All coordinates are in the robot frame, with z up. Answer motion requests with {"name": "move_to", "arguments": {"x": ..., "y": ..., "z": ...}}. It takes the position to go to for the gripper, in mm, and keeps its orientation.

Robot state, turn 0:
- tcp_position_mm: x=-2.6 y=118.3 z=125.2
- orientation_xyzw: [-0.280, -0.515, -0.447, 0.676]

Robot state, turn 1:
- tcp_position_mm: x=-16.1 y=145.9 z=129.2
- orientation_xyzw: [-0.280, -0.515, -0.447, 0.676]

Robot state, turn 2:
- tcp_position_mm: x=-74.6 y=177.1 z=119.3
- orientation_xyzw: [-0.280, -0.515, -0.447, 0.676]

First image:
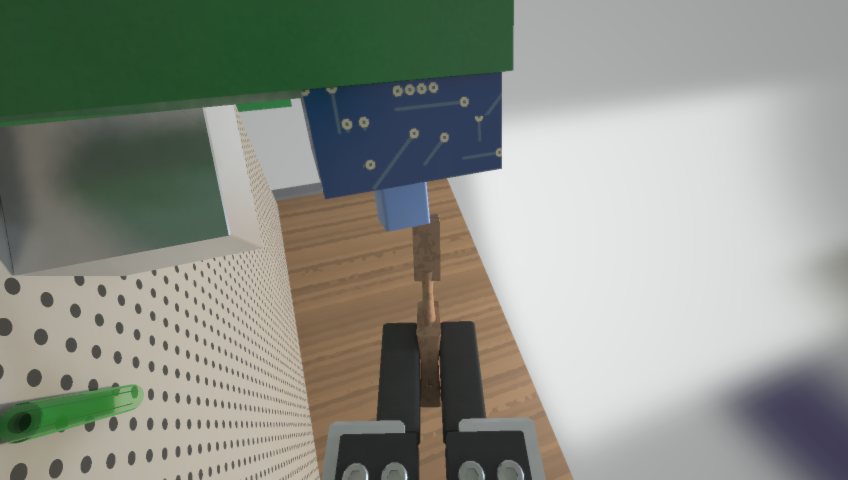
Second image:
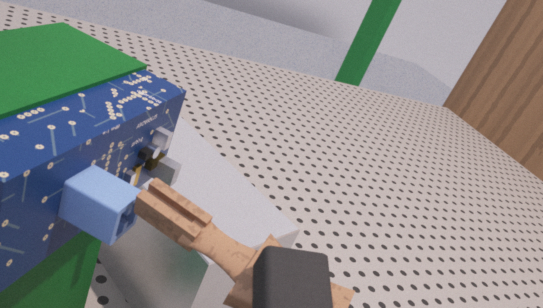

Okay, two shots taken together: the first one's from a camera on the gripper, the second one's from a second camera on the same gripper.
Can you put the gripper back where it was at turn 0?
{"name": "move_to", "arguments": {"x": -2.6, "y": 118.3, "z": 125.2}}
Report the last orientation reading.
[-0.280, -0.515, -0.447, 0.676]
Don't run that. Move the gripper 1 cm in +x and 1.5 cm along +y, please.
{"name": "move_to", "arguments": {"x": -64.6, "y": 192.1, "z": 119.3}}
